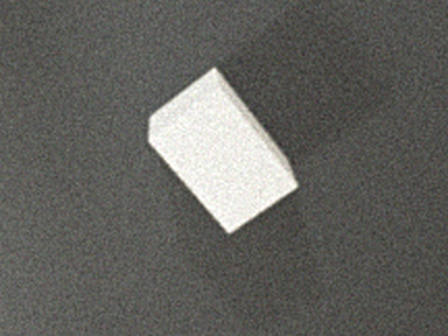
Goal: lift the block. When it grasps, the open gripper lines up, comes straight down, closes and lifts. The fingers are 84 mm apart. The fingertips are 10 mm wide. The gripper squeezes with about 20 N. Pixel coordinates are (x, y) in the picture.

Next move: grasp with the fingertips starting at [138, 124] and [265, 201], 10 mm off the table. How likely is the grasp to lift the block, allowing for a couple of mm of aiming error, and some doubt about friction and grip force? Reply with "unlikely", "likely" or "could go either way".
could go either way
